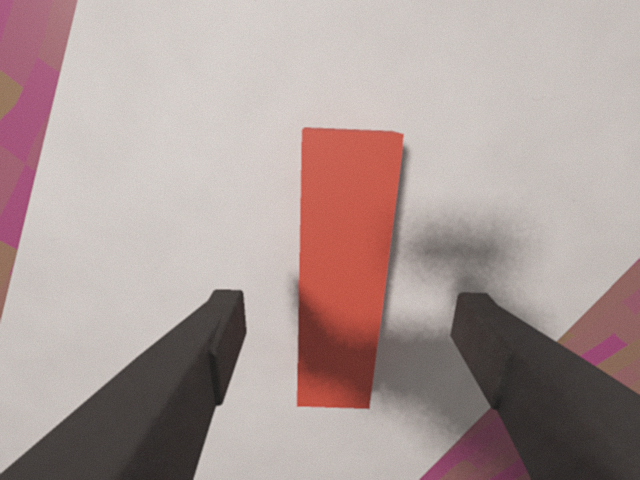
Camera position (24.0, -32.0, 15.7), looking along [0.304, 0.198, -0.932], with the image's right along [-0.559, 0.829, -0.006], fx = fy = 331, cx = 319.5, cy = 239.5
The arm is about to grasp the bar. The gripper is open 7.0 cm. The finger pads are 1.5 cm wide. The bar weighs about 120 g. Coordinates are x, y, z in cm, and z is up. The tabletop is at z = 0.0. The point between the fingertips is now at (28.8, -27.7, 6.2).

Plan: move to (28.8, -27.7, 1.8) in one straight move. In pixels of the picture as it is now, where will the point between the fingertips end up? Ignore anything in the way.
(342, 259)

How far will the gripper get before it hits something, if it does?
All the way
